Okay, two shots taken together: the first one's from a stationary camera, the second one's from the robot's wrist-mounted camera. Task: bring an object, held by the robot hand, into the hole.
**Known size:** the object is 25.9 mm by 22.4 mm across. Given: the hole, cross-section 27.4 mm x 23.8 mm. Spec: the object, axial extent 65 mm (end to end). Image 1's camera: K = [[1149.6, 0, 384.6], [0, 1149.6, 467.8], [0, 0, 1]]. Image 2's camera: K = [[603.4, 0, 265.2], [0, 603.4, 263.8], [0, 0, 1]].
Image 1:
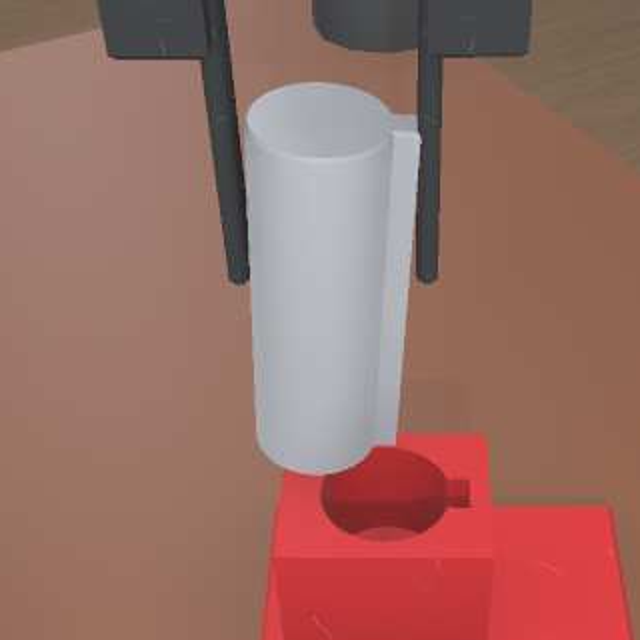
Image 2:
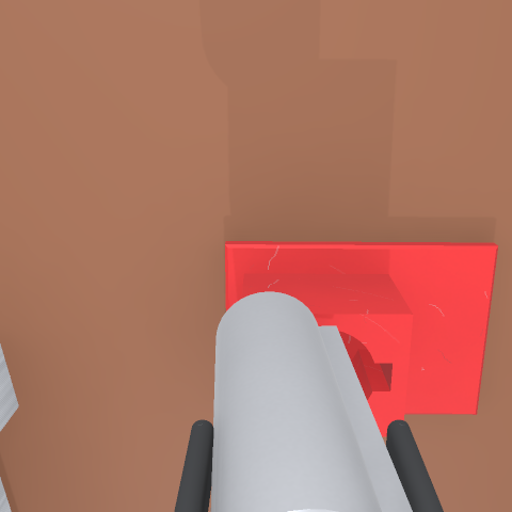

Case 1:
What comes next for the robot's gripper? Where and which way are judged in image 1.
Tilt the object's rear end 4 degrees left, pivoting on its tip. Shift the object 12.1 mm right and 12.3 mm closer to the camera. Then slide it straight in.
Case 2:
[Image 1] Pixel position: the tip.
(316, 433)
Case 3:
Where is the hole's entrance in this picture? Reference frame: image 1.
(385, 492)
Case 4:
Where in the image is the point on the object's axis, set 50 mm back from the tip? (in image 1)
(319, 205)
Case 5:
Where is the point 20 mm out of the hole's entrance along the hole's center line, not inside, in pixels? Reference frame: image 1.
(383, 411)
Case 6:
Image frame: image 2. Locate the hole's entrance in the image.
(324, 377)
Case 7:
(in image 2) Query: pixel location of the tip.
(267, 338)
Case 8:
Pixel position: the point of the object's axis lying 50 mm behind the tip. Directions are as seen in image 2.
(292, 500)
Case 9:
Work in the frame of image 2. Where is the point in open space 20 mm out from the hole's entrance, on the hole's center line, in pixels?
(333, 426)
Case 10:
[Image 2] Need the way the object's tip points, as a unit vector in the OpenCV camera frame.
[-0.06, -0.33, 0.94]
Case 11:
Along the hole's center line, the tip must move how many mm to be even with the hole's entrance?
4.1 mm
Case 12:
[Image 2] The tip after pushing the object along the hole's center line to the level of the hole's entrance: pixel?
(267, 330)
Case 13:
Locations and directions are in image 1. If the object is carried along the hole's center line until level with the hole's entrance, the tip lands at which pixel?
(317, 449)
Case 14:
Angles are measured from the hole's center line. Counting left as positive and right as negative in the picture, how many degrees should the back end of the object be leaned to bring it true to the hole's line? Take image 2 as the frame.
3°
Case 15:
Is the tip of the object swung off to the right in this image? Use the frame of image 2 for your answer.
No.
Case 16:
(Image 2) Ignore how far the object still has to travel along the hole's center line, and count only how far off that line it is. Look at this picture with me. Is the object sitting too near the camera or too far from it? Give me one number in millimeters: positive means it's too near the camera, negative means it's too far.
+12.9 mm
